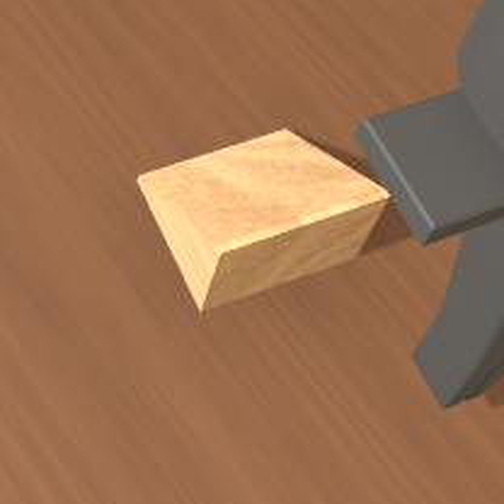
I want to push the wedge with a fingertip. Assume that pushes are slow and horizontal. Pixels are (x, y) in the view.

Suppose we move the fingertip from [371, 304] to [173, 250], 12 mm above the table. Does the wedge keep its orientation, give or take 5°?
No.
